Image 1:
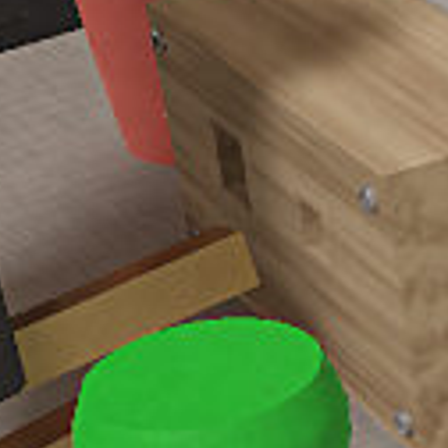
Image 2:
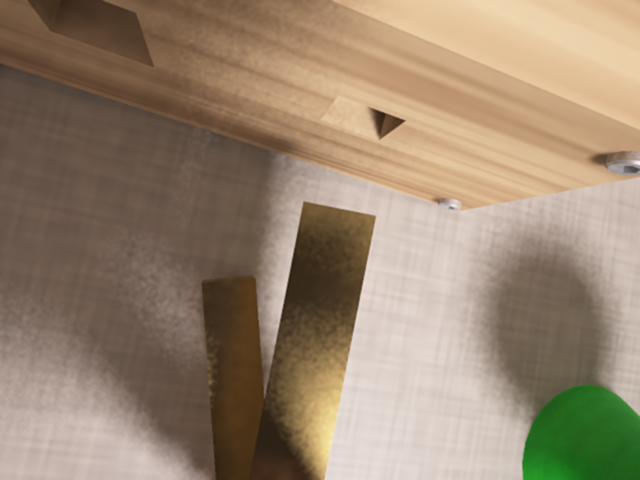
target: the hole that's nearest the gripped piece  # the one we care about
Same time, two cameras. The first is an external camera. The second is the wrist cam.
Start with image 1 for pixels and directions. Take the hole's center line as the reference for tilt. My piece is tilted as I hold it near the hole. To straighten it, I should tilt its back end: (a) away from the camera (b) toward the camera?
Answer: a

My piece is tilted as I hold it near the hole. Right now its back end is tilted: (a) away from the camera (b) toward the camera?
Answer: b

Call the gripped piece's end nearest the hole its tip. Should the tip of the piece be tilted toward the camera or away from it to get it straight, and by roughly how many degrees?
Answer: Toward the camera, 2°

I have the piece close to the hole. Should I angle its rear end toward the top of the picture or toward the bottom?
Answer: Top

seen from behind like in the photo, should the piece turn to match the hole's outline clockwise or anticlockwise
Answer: clockwise
